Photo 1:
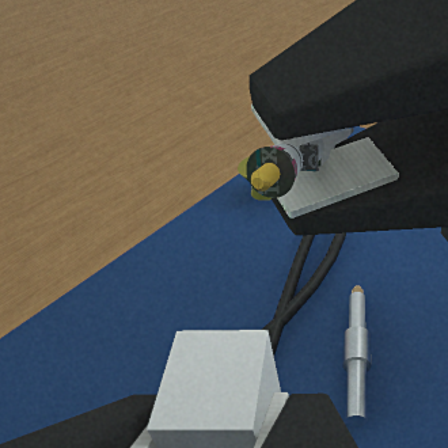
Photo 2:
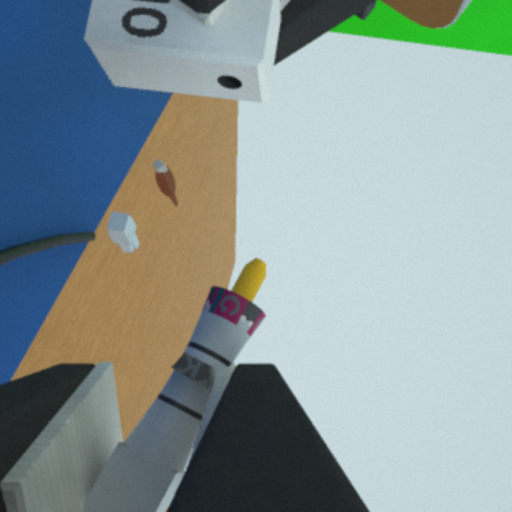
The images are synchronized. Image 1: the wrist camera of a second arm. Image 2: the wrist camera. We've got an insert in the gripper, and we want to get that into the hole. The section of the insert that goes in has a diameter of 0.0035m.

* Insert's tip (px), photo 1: (257, 183)
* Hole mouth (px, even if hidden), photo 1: (231, 352)
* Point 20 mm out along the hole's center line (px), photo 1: (250, 260)
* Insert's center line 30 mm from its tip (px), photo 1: (302, 146)
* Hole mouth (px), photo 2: (229, 82)
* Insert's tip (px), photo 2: (260, 261)
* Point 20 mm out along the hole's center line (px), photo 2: (209, 202)
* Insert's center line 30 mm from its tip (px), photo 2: (157, 449)
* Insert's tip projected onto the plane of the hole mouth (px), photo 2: (287, 83)
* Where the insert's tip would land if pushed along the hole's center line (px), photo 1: (229, 307)
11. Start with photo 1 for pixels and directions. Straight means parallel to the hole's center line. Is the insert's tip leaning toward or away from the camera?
It's leaning toward the camera.
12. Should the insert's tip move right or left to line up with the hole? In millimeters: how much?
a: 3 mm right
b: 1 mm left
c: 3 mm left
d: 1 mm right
d
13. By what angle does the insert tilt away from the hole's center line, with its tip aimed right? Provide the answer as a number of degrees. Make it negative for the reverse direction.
-14
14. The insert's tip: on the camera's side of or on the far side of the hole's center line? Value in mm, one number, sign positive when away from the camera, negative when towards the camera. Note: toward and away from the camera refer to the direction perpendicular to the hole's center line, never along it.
-9
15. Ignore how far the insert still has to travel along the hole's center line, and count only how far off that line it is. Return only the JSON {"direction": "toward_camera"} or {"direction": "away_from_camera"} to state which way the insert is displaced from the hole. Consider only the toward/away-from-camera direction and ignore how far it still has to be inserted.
{"direction": "toward_camera"}
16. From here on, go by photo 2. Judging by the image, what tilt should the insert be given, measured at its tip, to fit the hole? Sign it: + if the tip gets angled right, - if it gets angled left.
-19°
